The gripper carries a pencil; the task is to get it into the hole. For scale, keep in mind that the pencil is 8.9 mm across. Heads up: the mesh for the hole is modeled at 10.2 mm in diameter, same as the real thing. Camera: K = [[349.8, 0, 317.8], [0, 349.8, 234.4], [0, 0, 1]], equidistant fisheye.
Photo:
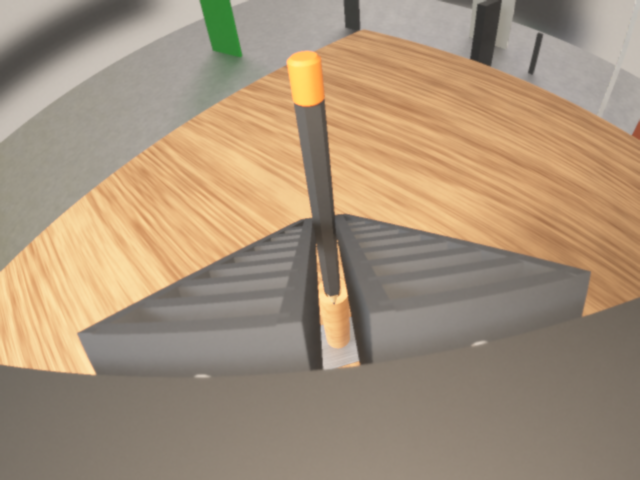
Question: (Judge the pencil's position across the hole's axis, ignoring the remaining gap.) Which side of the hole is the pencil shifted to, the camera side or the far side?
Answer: The camera side, 11.8 mm.
